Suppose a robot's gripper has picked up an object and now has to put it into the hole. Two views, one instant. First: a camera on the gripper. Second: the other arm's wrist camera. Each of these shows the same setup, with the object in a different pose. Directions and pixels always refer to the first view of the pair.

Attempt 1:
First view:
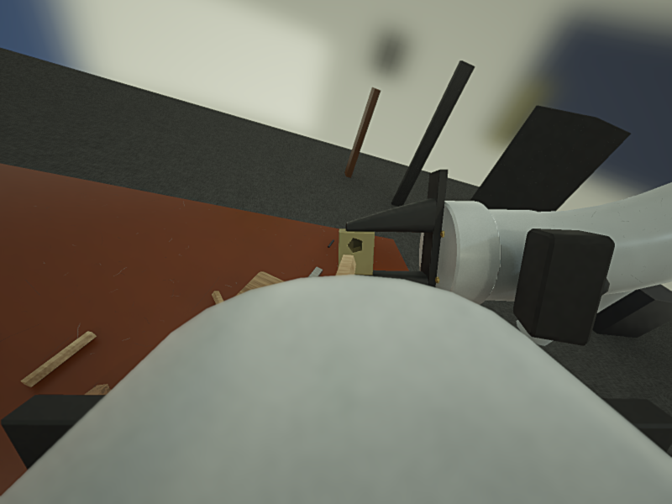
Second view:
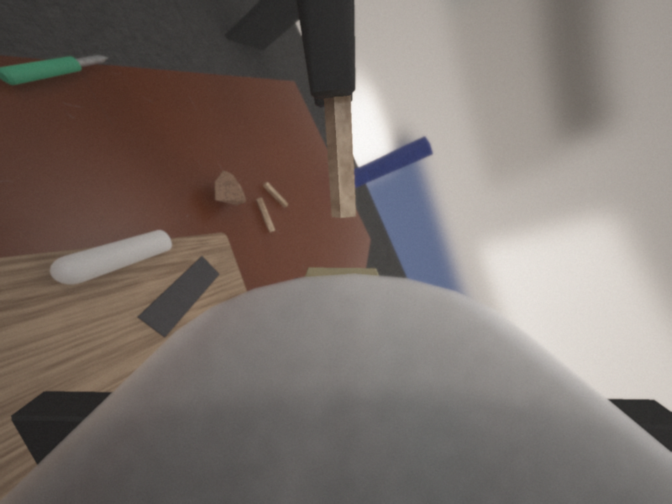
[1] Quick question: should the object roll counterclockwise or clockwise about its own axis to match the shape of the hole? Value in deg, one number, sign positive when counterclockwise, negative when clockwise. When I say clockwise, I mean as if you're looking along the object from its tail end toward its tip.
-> -17

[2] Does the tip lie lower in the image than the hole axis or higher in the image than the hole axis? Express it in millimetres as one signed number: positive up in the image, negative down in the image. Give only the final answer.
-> -5.7
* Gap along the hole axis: 25.8 mm

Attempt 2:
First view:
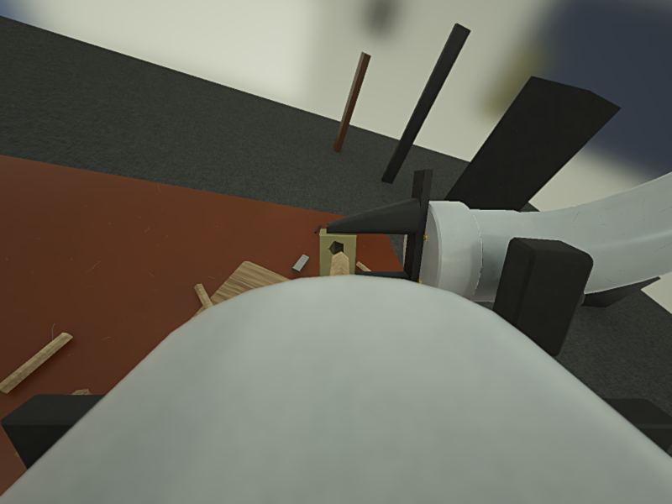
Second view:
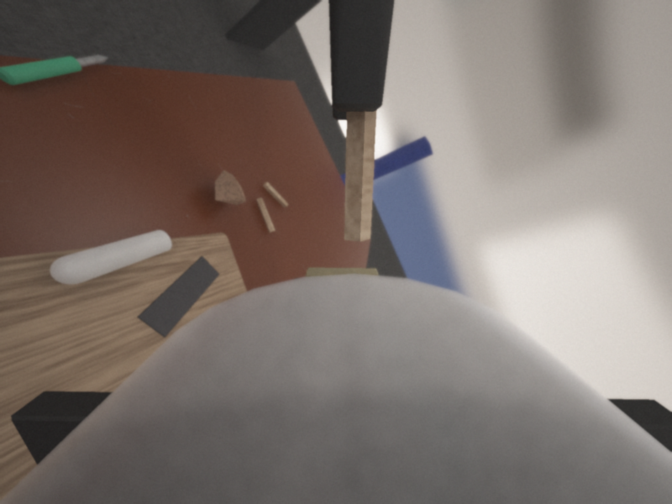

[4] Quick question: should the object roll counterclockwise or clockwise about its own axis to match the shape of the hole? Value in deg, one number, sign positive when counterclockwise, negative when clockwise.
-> 25

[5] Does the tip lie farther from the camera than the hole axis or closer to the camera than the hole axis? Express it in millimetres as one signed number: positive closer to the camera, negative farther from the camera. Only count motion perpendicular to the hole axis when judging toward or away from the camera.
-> -1.5
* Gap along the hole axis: 18.7 mm

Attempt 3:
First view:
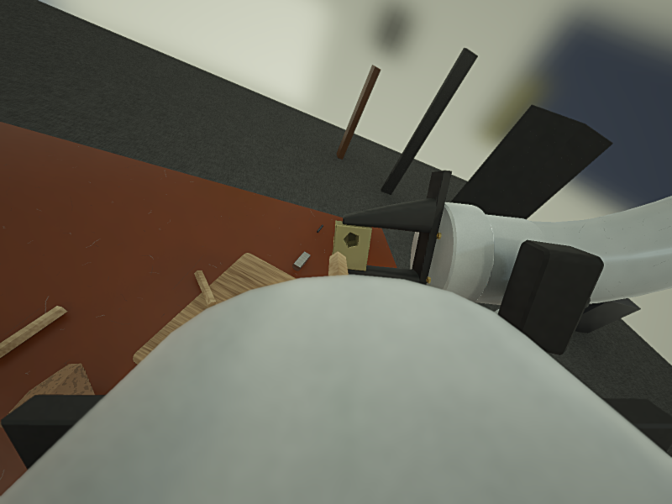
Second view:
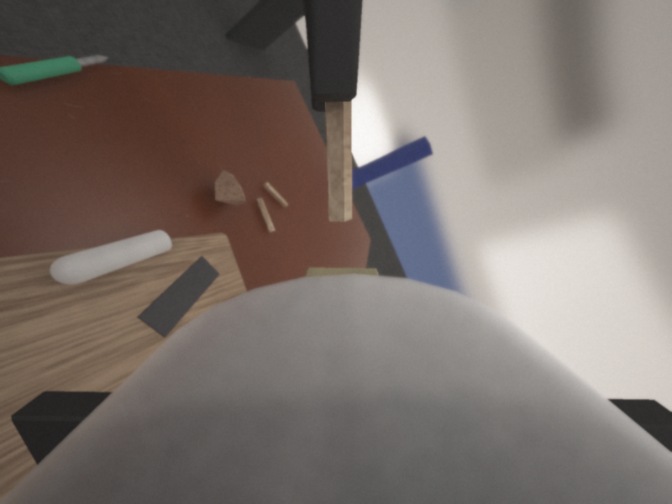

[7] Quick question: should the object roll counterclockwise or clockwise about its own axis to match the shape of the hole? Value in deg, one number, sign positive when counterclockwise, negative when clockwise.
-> 13

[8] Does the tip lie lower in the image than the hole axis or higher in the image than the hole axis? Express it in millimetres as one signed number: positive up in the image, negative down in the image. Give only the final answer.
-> -7.0
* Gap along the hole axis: 23.7 mm
